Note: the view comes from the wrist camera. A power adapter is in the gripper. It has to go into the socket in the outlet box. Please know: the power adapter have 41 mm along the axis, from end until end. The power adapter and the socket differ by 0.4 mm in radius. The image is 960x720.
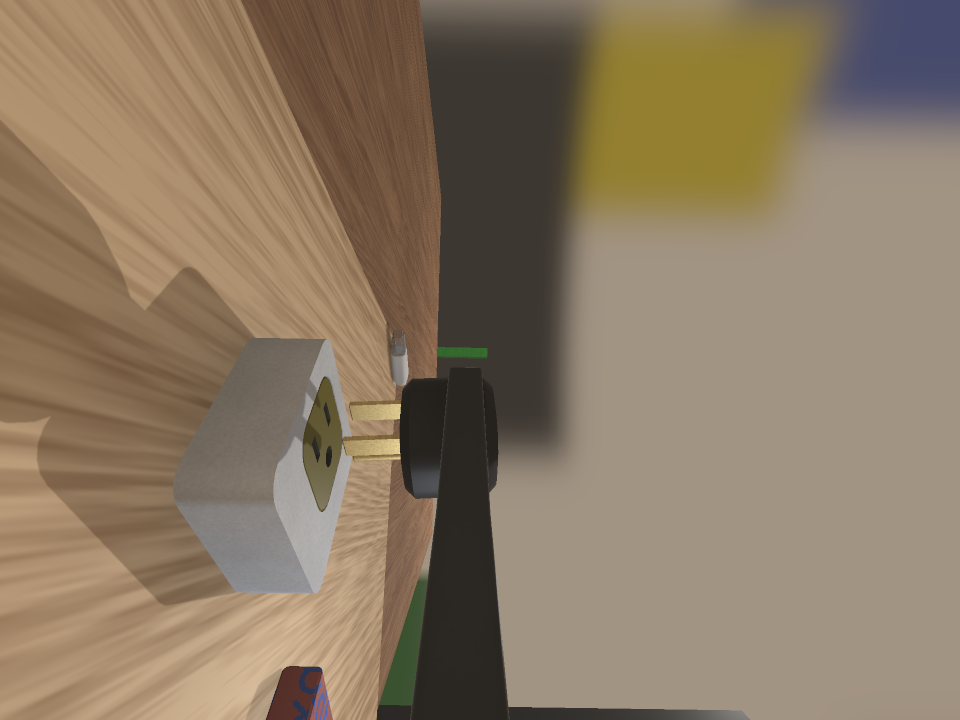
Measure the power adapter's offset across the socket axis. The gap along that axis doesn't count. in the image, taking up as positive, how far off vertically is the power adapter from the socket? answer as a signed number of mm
+0.9 mm
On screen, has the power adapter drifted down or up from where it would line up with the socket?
Up
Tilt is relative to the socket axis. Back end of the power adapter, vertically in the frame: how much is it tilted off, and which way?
3.3°, up
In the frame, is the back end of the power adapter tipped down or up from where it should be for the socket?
up
